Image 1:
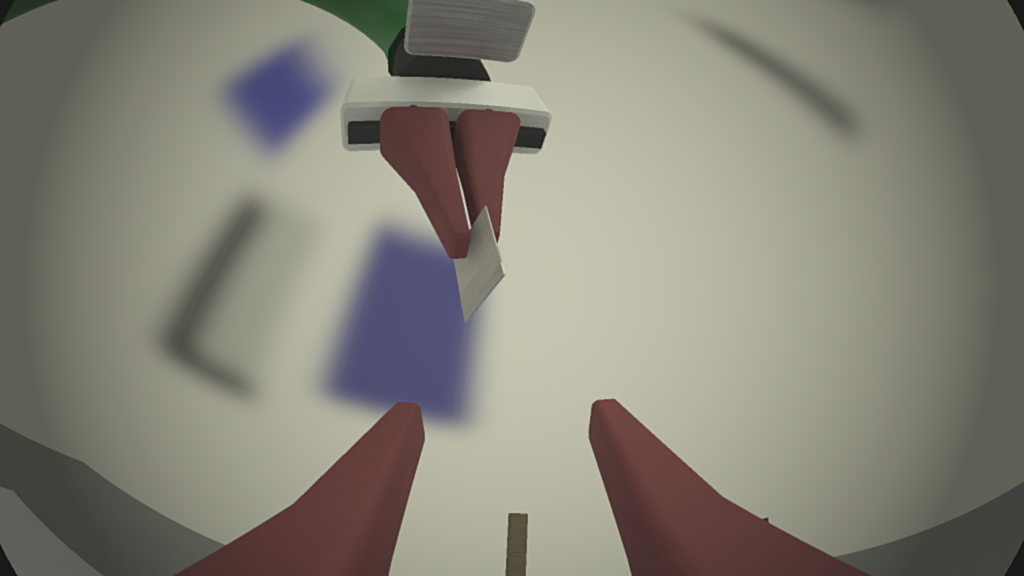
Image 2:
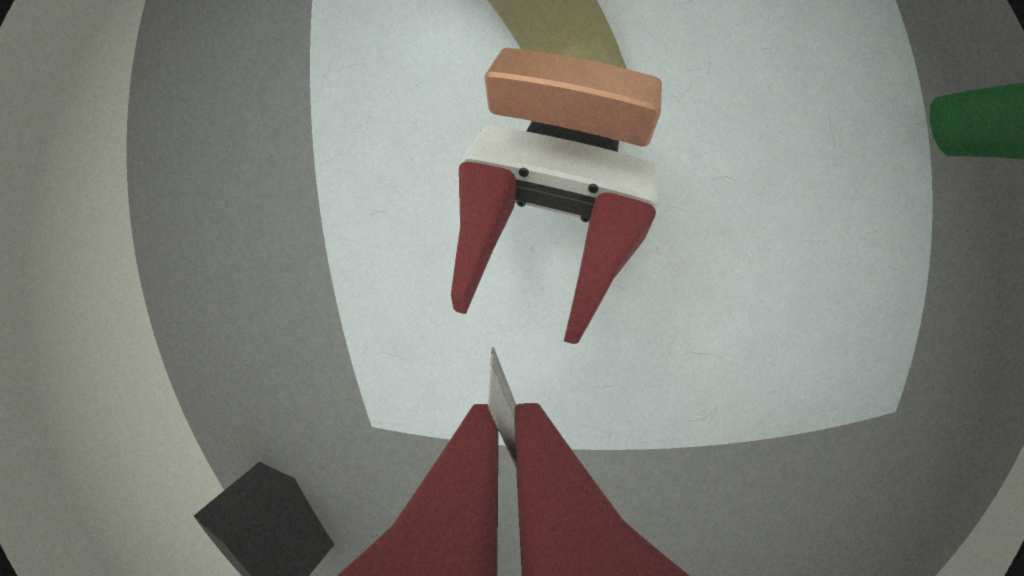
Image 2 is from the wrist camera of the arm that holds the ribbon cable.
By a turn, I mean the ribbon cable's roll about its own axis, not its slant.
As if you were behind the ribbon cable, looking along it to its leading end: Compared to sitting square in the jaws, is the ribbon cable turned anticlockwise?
yes
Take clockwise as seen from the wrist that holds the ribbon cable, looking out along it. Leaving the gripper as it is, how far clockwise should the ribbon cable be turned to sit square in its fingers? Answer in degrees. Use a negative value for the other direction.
18
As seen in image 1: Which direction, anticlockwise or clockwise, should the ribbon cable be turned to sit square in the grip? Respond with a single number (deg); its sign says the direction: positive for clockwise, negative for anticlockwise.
-18
